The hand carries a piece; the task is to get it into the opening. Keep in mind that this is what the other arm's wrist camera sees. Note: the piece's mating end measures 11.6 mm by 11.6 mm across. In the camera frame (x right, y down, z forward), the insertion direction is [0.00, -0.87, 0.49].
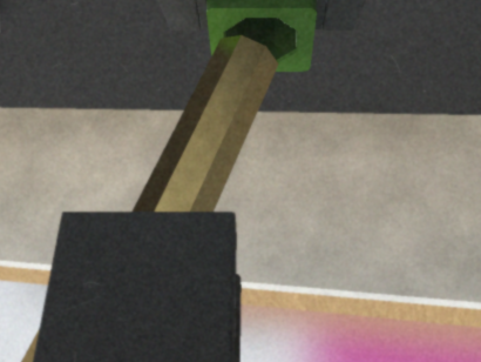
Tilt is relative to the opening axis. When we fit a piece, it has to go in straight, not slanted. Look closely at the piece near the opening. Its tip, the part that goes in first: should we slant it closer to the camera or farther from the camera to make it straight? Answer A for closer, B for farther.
A
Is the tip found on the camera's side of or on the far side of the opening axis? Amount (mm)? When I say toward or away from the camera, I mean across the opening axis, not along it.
0.1 mm to the far side
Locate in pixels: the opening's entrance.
(261, 42)
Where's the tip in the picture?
(247, 58)
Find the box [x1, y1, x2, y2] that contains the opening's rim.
[225, 19, 297, 62]
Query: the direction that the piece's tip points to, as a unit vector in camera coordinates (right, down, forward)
[0.34, -0.80, 0.49]
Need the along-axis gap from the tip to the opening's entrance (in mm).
3.7
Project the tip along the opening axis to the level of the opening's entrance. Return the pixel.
(247, 42)
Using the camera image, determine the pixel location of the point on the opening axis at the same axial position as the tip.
(261, 57)
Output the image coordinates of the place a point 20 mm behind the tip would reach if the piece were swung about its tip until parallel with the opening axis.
(245, 153)
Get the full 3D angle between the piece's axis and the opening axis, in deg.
20
